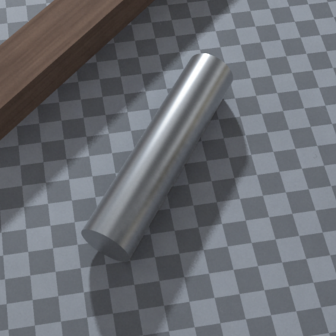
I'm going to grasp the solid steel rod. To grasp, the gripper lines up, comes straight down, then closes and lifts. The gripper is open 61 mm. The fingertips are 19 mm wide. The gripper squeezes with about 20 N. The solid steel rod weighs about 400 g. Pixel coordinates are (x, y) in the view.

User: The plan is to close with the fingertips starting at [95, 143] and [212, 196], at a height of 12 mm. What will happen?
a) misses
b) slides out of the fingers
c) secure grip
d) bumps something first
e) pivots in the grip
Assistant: c
